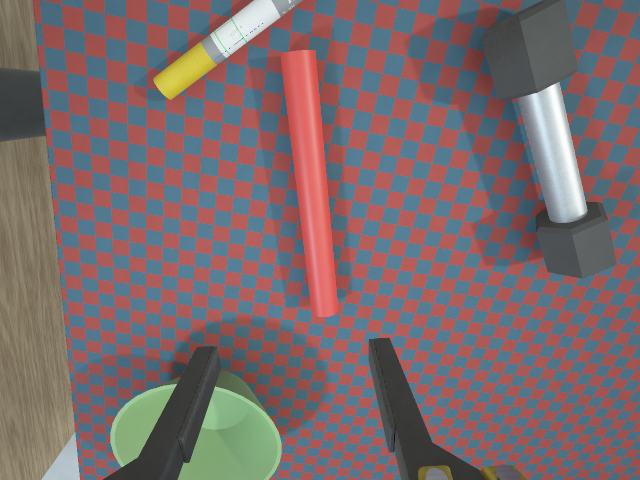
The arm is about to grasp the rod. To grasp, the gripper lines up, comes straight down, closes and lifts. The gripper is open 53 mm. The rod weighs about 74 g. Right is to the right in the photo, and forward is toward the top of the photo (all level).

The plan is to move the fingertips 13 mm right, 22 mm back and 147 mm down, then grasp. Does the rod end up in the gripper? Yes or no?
No

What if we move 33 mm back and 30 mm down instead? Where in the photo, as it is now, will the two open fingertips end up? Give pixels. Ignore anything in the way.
(242, 369) and (355, 363)

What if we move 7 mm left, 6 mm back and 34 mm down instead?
(223, 315) and (340, 309)
